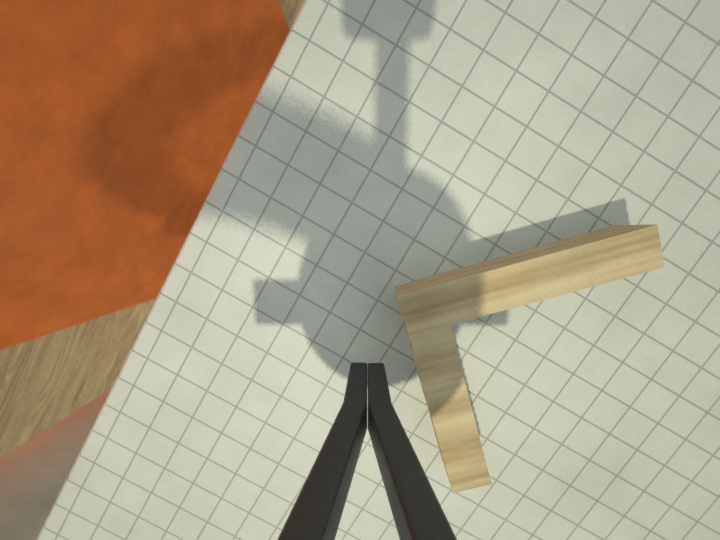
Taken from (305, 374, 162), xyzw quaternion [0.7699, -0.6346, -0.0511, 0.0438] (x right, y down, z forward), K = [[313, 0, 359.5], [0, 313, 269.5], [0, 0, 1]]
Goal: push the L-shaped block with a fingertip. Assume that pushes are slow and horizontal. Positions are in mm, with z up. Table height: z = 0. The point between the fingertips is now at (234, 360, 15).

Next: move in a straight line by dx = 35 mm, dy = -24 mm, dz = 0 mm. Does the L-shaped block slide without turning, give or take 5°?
No.

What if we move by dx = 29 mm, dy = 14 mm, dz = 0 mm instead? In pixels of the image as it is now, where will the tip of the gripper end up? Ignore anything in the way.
(349, 316)

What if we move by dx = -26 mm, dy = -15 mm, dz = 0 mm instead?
(387, 429)

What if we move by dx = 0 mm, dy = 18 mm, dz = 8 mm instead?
(328, 377)

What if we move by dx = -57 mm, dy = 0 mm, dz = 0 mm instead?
(346, 478)
